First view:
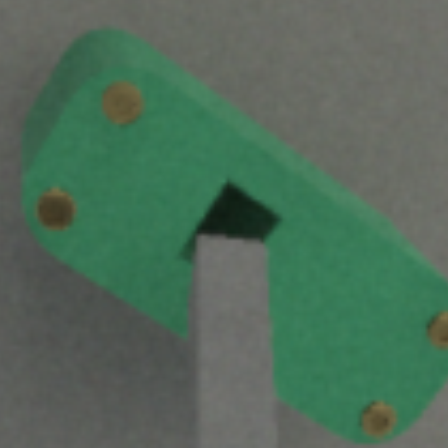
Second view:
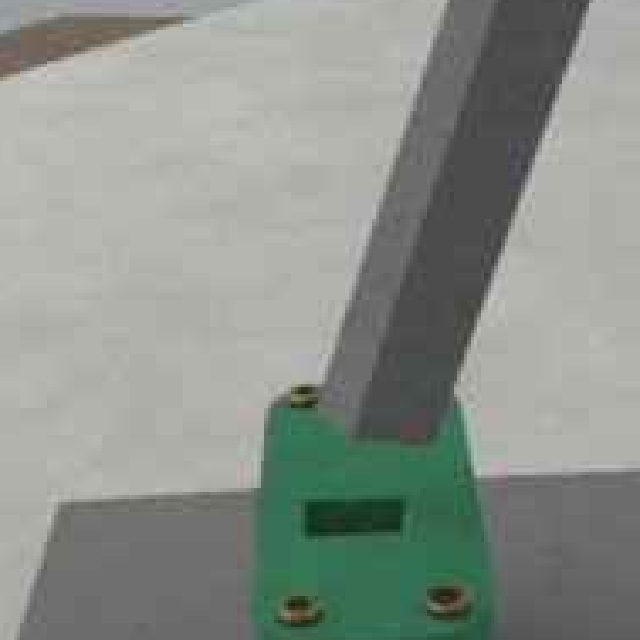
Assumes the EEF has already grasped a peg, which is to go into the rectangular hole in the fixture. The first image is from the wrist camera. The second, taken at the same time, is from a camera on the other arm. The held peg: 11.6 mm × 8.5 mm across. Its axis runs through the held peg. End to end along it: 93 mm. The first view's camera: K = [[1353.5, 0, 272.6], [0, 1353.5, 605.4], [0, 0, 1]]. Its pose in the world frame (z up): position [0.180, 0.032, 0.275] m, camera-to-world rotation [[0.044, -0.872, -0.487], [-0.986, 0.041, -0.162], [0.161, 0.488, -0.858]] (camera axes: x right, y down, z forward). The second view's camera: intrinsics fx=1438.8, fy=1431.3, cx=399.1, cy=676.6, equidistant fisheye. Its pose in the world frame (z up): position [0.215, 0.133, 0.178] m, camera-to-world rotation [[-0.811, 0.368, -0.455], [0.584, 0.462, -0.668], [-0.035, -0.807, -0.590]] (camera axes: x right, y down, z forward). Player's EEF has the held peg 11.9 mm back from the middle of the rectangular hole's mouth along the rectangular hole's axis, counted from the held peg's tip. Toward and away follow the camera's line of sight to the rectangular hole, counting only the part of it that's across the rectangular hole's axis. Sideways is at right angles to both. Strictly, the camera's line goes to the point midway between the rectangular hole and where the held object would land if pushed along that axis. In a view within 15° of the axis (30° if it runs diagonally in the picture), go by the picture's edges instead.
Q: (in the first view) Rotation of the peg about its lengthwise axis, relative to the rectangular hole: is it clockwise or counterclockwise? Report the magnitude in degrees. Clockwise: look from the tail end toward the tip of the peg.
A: counterclockwise, 28 degrees

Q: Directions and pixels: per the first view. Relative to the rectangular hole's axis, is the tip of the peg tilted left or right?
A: right

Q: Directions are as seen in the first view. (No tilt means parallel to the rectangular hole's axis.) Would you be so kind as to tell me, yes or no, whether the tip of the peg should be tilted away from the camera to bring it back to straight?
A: Yes

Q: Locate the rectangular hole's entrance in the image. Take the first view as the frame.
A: (229, 237)

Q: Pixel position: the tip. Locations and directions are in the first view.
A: (225, 276)

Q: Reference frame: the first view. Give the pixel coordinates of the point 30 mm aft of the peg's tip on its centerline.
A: (229, 433)

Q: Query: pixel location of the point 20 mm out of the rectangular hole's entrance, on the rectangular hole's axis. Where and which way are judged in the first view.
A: (251, 278)

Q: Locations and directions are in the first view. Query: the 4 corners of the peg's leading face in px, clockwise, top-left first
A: (197, 233), (265, 241), (251, 316), (186, 309)

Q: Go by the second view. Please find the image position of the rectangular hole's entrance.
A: (355, 514)

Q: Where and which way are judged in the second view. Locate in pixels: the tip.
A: (374, 428)

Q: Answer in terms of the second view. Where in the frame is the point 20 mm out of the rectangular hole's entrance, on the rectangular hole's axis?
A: (346, 363)

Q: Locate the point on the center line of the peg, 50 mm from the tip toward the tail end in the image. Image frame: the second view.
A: (513, 16)

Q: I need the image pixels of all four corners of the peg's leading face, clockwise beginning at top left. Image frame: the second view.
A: (315, 409), (396, 416), (433, 447), (350, 440)

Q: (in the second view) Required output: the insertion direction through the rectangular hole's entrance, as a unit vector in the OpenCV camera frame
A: [0.04, 0.81, 0.59]

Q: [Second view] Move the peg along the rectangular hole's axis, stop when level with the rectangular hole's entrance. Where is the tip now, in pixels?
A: (378, 516)

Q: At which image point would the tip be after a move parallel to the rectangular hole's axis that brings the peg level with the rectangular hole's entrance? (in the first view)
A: (213, 251)

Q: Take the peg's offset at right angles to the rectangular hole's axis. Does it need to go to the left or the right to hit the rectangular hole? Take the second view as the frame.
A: left

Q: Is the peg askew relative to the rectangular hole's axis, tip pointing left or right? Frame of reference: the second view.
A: left

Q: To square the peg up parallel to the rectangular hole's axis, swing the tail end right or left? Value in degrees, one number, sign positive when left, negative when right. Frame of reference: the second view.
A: 20
